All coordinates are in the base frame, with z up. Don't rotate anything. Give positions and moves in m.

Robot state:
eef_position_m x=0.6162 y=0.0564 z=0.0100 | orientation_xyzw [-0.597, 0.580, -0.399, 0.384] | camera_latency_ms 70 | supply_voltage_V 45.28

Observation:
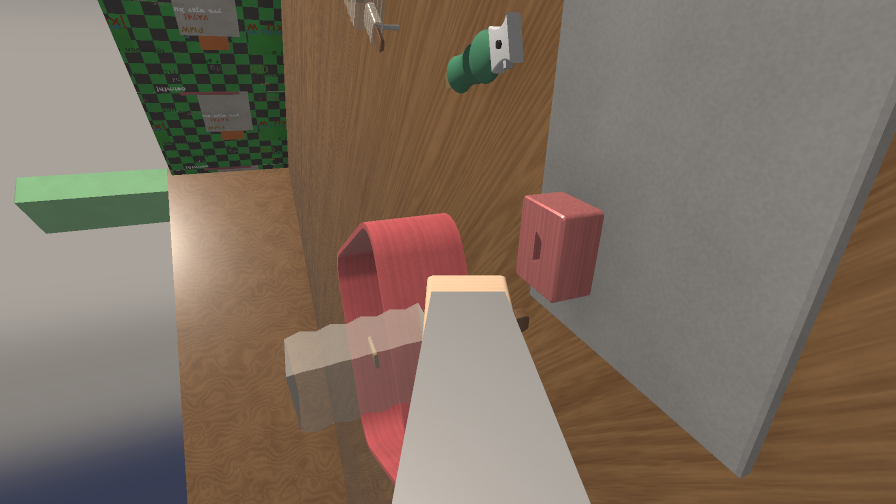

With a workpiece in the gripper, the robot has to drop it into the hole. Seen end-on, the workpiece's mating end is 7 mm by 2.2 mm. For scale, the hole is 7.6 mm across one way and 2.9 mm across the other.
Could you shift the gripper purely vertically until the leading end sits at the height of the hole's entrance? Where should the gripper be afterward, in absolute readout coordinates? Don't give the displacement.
x=0.6162 y=0.0564 z=0.0095

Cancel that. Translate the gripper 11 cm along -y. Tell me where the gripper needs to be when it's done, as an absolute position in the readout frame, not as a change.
x=0.6162 y=-0.0536 z=0.0100
